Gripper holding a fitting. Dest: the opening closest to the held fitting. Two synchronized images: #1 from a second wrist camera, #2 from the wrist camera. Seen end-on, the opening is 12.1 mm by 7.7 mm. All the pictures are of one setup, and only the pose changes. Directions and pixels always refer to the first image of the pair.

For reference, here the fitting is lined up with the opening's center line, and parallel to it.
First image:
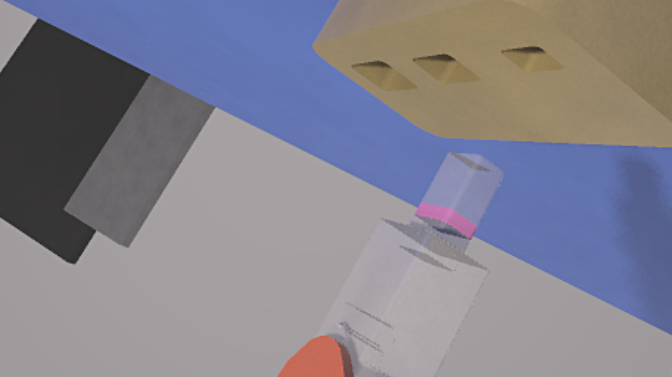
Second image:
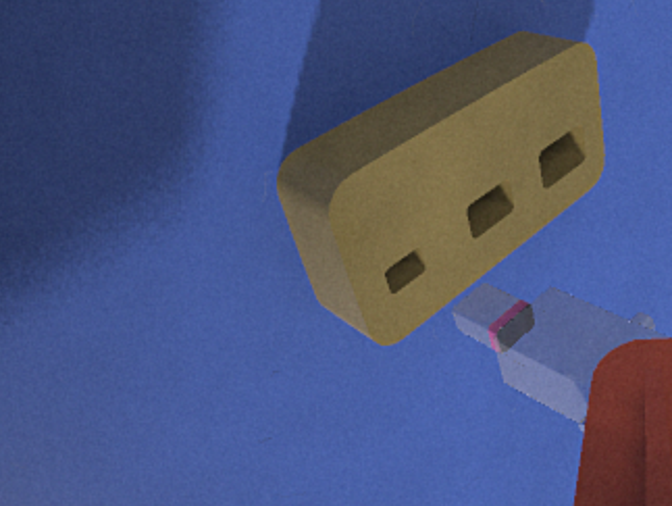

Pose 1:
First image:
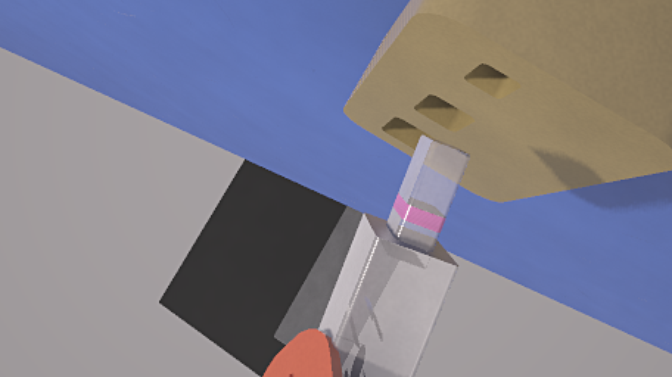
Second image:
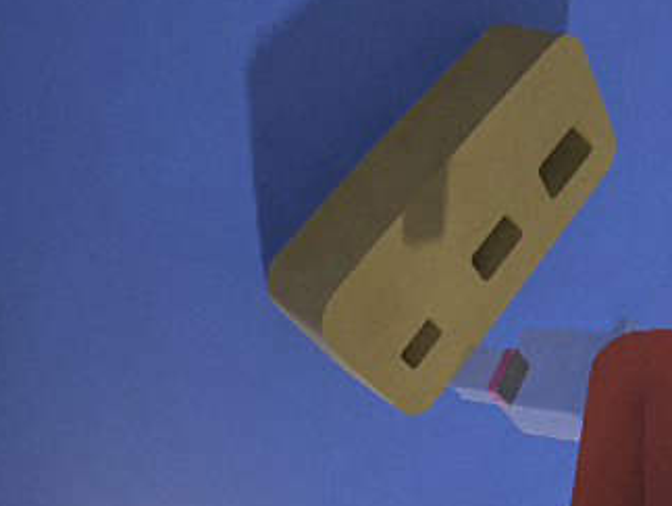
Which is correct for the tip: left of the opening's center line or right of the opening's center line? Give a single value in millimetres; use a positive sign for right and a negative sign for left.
-1.8

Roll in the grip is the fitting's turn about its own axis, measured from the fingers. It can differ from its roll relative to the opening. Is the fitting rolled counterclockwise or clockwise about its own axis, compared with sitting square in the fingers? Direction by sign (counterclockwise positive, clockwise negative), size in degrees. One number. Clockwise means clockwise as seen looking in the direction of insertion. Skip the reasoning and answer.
14

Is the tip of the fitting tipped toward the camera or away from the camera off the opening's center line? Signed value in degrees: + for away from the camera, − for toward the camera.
-17

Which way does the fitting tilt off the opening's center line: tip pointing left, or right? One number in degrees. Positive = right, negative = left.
-7
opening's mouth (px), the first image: [491, 81]
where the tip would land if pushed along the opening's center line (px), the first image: [482, 76]
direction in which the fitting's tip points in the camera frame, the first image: [0.35, -0.93, -0.08]

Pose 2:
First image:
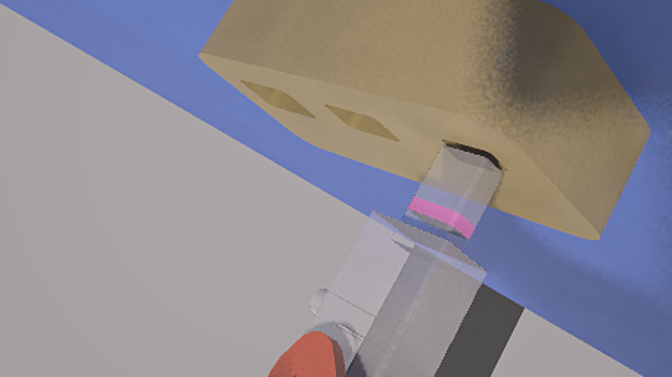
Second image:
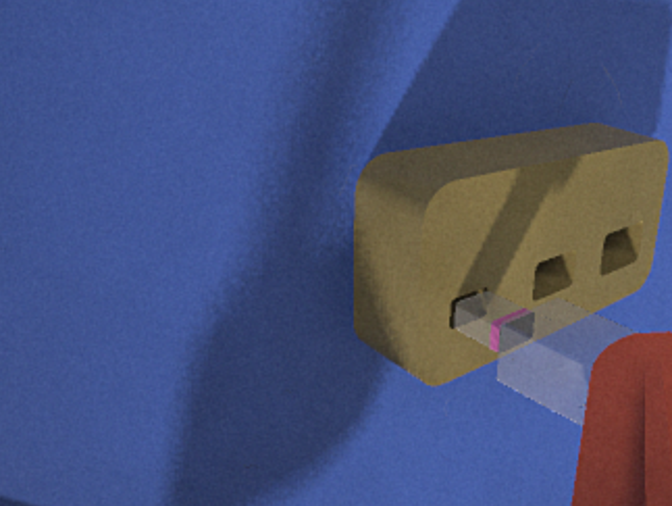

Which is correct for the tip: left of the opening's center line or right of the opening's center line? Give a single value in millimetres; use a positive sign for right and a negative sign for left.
0.0

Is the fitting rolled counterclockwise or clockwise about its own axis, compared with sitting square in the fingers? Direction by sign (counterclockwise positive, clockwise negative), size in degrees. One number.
-20

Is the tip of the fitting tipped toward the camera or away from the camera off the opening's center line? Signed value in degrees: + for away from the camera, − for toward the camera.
0

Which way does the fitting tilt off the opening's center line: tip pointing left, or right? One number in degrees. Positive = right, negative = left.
0
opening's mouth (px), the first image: [474, 154]
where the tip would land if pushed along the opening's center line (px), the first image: [474, 155]
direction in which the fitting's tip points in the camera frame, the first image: [0.50, -0.85, 0.19]

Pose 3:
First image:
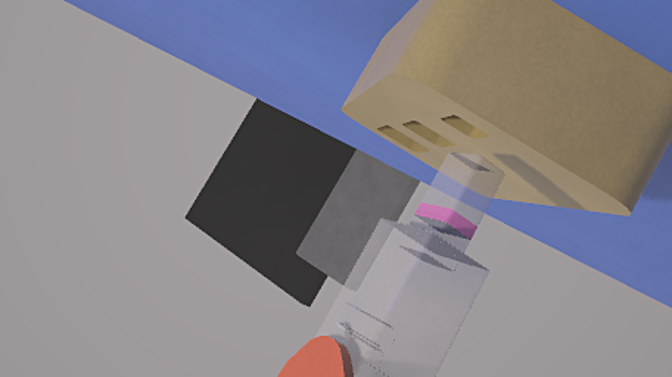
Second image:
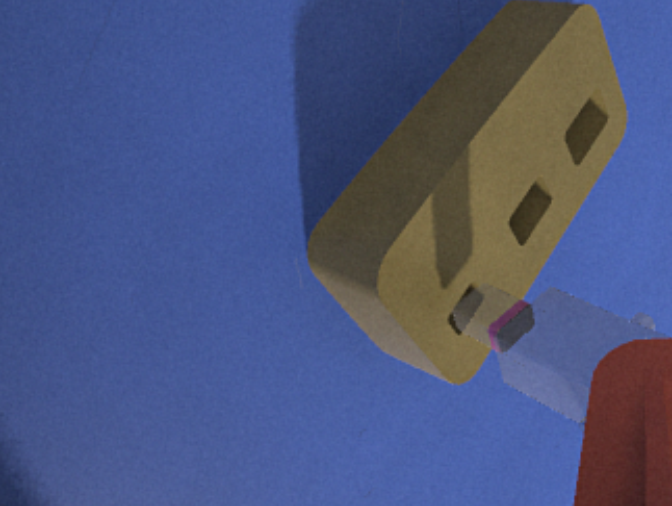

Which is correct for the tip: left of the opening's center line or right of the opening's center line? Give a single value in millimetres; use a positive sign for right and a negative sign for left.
5.1

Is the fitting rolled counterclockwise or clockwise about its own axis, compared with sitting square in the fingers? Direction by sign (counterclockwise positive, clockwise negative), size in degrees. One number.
0

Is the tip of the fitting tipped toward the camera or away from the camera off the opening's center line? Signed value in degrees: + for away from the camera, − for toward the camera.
6

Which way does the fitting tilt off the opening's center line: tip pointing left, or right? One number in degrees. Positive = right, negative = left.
-1
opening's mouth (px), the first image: [464, 127]
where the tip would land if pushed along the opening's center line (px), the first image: [488, 140]
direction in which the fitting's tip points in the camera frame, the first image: [0.50, -0.85, 0.19]

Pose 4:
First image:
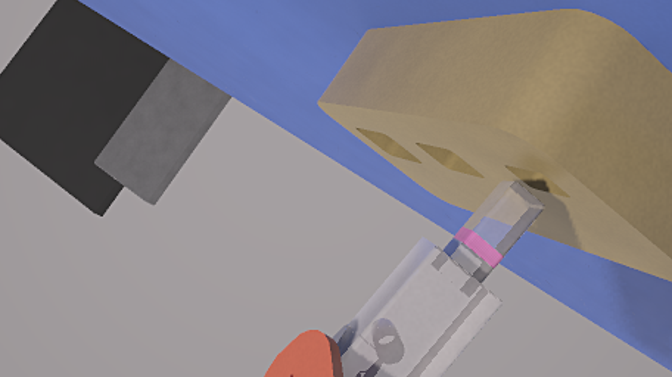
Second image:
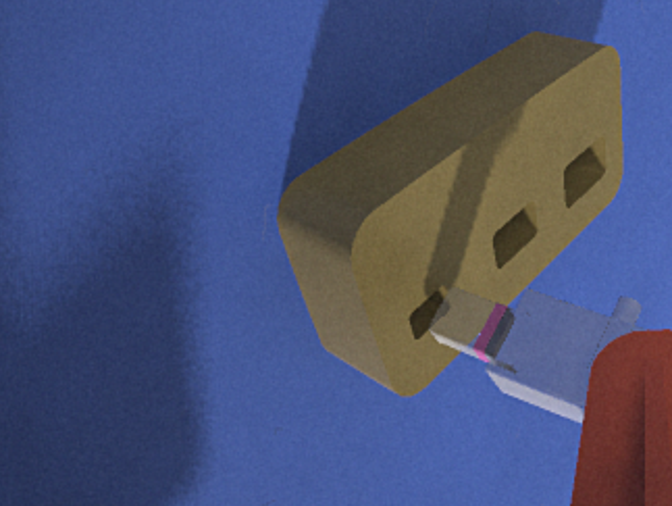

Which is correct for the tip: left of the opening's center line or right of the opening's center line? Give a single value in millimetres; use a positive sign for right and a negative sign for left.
-0.8

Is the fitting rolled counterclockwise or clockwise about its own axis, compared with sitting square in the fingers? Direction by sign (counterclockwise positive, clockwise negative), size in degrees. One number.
21

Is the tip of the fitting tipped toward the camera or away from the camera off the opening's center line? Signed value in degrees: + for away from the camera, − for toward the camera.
-4

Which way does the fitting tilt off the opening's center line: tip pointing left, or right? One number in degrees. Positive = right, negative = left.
7
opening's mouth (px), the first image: [536, 181]
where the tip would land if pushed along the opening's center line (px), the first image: [531, 179]
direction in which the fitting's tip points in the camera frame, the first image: [0.65, -0.76, 0.03]
